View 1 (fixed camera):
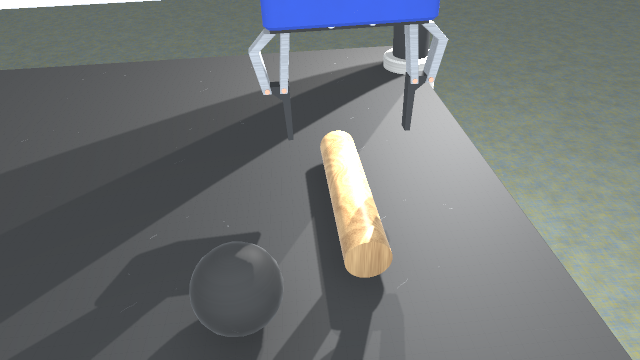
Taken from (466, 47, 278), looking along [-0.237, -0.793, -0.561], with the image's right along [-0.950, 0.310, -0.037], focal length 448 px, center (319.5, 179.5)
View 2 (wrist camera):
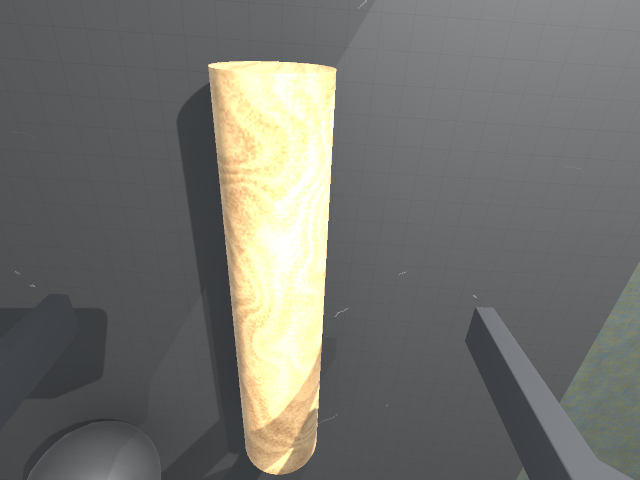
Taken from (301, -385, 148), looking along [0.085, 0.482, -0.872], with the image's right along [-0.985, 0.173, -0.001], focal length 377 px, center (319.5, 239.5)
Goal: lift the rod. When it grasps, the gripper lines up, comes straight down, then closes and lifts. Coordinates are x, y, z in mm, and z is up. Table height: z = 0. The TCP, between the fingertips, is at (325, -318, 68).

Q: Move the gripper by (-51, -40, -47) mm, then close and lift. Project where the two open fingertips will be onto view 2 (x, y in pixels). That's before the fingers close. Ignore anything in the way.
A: (245, 98) and (582, 112)

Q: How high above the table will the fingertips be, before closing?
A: 21 mm

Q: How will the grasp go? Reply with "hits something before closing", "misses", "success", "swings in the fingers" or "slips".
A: hits something before closing

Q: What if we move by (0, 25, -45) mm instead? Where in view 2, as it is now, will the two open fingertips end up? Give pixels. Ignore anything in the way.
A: (167, 287) and (431, 296)

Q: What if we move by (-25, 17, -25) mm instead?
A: (206, 293) and (518, 302)
